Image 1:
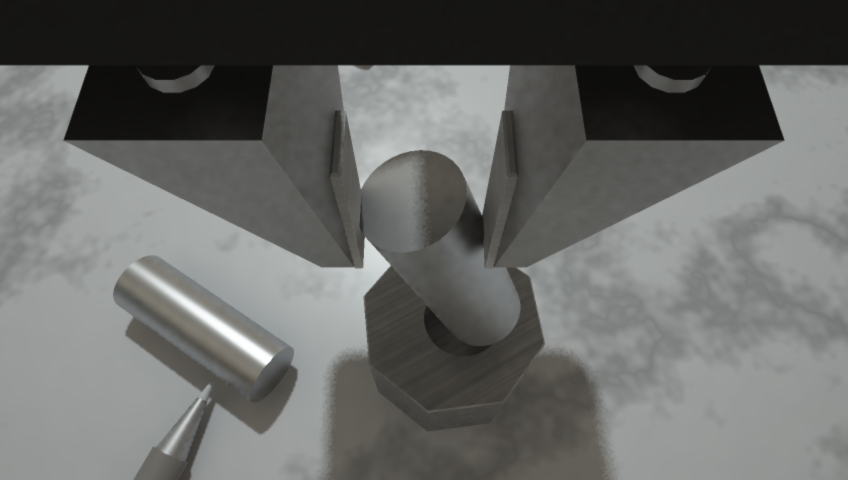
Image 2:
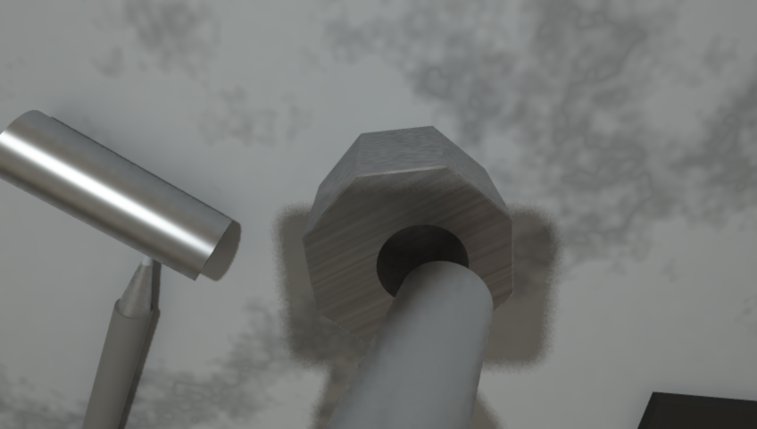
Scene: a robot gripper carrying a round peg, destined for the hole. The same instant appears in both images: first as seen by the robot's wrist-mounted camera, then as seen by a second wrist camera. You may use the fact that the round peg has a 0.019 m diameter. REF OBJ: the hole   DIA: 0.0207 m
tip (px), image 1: [481, 307]
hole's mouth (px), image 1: [462, 318]
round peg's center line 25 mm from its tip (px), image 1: [455, 268]
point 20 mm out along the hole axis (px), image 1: [467, 290]
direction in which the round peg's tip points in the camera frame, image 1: [0.30, 0.43, 0.85]
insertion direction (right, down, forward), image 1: [0.00, 0.44, 0.90]
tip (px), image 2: [445, 303]
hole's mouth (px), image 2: [422, 266]
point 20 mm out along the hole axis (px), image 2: [430, 319]
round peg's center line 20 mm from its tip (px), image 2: [422, 365]
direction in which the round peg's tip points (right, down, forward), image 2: [0.31, -0.37, 0.88]
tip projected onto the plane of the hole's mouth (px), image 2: [439, 272]
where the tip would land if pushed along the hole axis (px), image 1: [477, 323]
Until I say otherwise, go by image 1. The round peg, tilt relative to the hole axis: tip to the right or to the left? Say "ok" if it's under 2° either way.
right
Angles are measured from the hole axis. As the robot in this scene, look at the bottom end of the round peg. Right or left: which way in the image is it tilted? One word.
right
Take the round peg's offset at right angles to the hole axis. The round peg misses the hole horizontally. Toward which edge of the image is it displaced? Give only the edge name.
right
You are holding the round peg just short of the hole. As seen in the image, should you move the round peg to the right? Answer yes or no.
No
